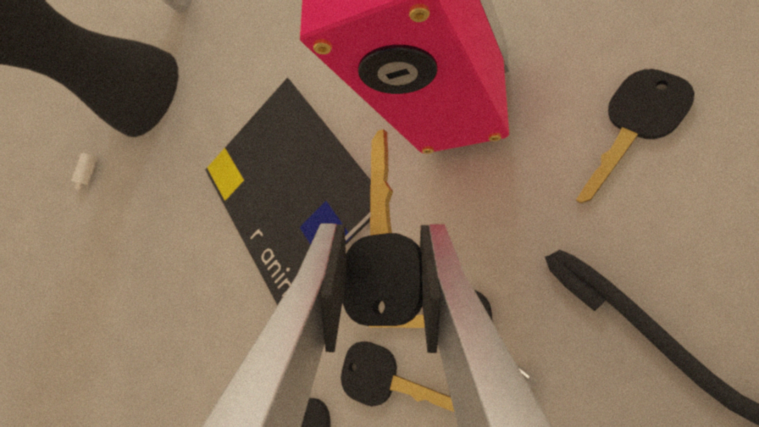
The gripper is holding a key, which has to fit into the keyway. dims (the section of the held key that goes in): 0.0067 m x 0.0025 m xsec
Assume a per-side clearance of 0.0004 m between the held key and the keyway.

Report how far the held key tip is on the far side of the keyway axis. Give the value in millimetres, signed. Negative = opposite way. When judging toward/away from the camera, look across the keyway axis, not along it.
+3.6
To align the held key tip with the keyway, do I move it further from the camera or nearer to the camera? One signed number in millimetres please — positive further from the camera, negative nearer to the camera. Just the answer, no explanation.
-3.6
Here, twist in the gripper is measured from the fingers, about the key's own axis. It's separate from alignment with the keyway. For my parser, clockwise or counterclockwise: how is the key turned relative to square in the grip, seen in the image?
counterclockwise
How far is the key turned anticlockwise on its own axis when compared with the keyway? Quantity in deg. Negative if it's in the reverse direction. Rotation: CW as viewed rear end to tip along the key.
+4.2
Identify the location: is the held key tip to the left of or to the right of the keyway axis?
Left
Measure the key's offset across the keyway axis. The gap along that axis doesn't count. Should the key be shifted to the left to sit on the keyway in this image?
No
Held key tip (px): (382, 131)
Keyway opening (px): (397, 73)
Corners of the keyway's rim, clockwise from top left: (384, 74), (406, 68), (410, 73), (389, 79)
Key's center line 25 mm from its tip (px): (382, 207)
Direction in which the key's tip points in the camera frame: [0.01, -0.96, 0.26]
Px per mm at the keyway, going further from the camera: 1.8
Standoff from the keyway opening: 18.0 mm
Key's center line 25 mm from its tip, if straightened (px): (382, 207)
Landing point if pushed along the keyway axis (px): (382, 80)
